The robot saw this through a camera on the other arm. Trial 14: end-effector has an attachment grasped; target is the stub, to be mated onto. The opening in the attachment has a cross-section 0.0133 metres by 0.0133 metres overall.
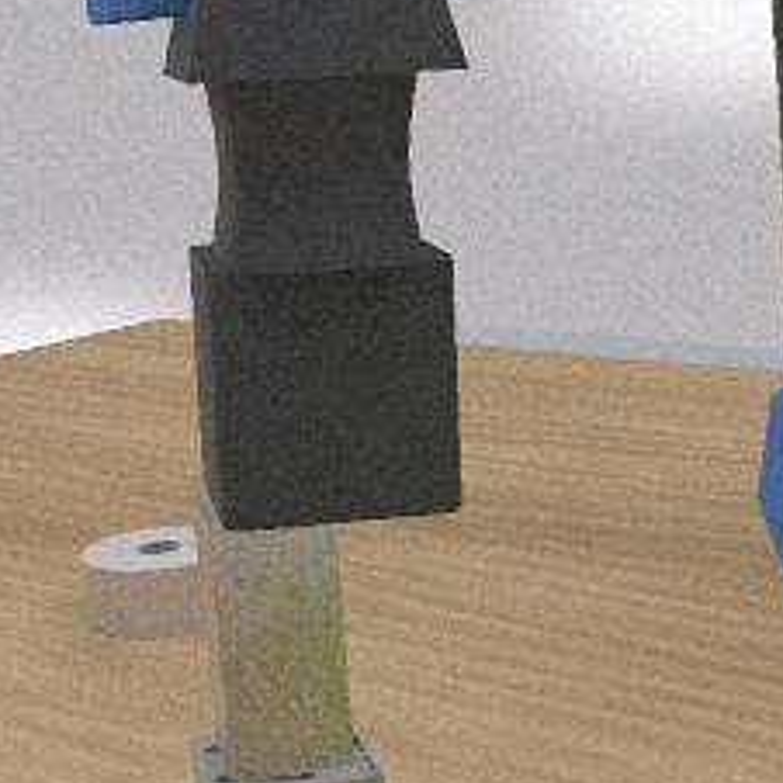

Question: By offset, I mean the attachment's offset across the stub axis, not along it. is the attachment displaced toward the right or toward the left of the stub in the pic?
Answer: toward the right

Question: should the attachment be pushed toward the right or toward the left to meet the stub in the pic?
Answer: toward the left

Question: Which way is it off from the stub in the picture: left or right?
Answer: Right

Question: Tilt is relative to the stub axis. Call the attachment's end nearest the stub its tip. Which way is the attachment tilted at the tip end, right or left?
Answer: Left

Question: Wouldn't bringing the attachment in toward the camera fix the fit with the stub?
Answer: No
